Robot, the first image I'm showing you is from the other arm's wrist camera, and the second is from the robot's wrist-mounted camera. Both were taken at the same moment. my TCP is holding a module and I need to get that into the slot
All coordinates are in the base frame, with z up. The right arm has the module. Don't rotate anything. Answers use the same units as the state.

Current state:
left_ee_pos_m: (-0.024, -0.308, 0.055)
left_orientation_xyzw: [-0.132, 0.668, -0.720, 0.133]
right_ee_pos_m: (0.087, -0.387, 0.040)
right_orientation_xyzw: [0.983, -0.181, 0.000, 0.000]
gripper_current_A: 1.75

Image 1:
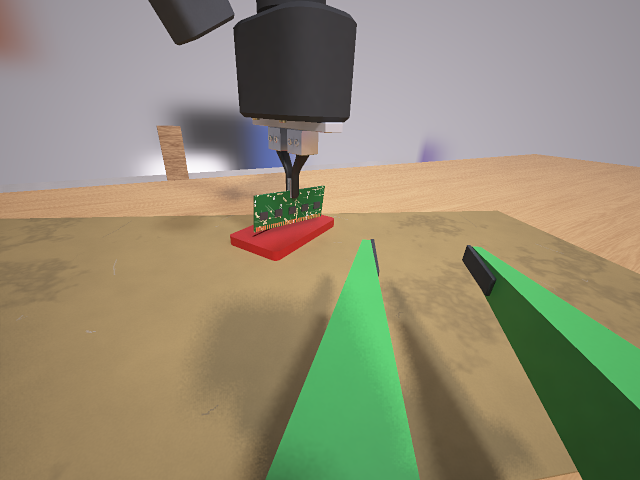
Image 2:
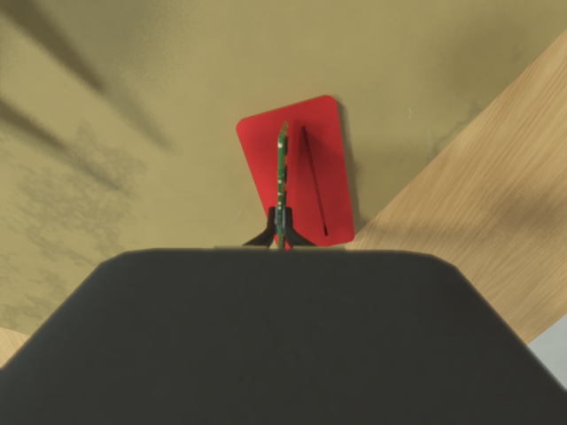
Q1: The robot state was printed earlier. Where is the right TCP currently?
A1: (0.087, -0.387, 0.040)
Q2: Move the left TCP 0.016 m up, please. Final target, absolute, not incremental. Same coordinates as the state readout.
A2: (-0.024, -0.308, 0.071)
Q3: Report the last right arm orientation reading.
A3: [0.983, -0.181, 0.000, 0.000]
